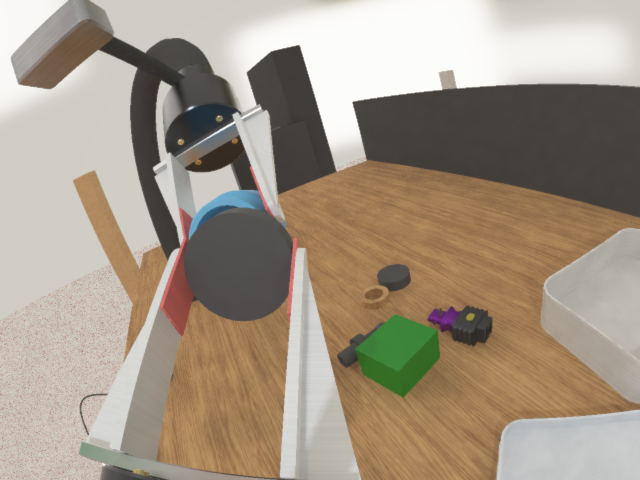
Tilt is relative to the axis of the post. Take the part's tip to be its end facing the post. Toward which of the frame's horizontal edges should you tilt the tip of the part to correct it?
Toward the bottom edge
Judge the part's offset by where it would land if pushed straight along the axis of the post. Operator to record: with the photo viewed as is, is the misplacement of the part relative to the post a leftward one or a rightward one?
Rightward
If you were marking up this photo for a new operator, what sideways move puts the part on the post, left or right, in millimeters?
Left, 14.0 mm
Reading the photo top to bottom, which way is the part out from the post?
Toward the bottom
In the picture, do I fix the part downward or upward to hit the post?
Fix it upward in the picture.
